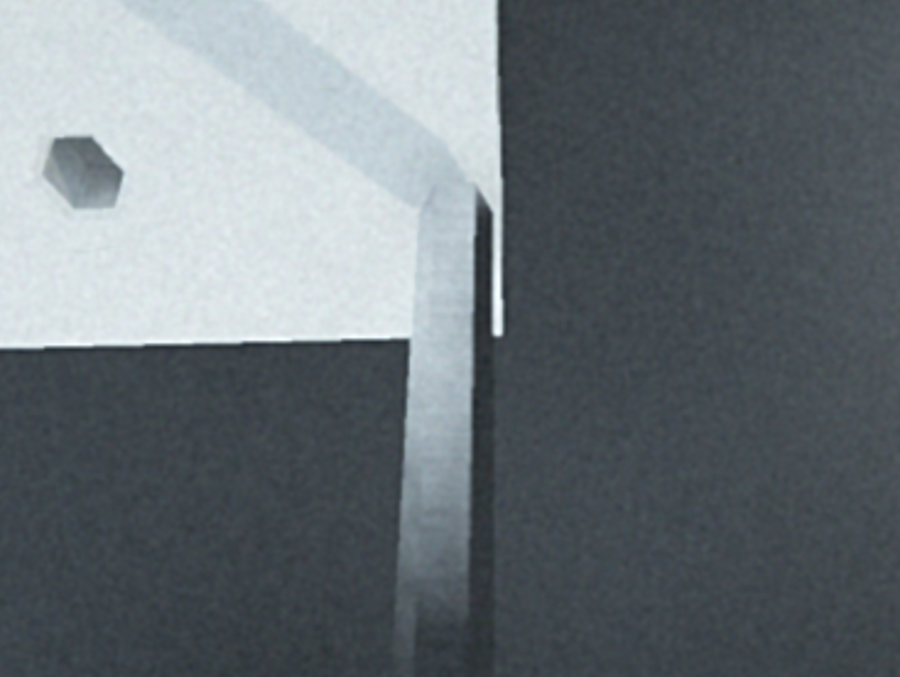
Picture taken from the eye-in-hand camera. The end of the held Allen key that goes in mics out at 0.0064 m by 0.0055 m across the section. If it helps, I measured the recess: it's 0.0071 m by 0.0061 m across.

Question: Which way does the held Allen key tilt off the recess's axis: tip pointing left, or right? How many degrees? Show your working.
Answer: Tip at (456, 210)
30 mm back along its center line: (449, 456)
If it were straight, that would be at (449, 456)
The difference has a component of 0.0 px left
At about 13.96 px/mm, that's 0.0 / 13.96 = 0.0 mm
Its back end leans asin(0.0 / 30) = 0° that way
=> 0°
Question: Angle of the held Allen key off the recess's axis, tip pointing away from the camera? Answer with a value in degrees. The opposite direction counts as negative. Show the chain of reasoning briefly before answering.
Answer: Tip at (456, 210)
30 mm back along its center line: (449, 456)
If it were straight, that would be at (449, 456)
The difference has a component of 0.0 px closer to the camera
At about 11.31 px/mm, that's 0.0 / 11.31 = 0.0 mm
Its back end leans asin(0.0 / 30) = 0° that way
=> 0
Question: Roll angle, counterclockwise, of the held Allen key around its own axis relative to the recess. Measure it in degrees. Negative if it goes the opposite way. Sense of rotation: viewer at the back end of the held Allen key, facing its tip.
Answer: -2
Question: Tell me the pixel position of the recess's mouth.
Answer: (81, 178)
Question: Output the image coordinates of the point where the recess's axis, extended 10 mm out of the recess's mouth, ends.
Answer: (58, 249)
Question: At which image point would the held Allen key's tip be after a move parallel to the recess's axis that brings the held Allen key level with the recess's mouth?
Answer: (456, 197)
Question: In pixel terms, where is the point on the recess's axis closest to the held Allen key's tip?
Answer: (77, 192)
